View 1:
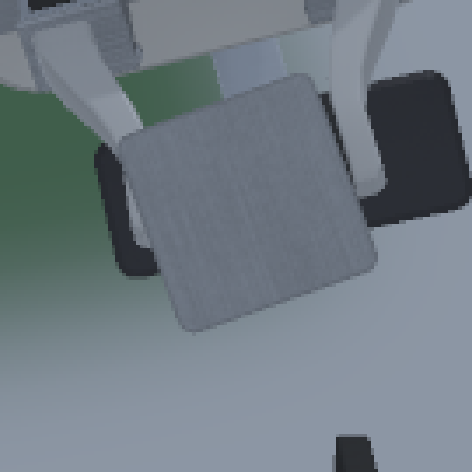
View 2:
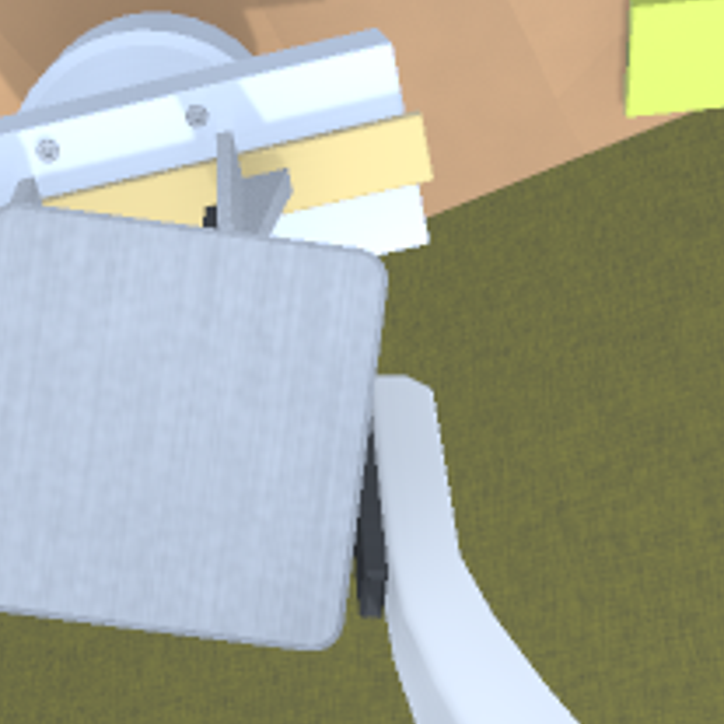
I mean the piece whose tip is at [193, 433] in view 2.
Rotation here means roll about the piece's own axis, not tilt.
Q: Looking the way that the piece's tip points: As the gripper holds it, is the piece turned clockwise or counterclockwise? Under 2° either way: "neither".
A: Clockwise
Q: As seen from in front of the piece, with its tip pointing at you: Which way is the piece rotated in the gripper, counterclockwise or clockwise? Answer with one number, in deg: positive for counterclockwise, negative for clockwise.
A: +6
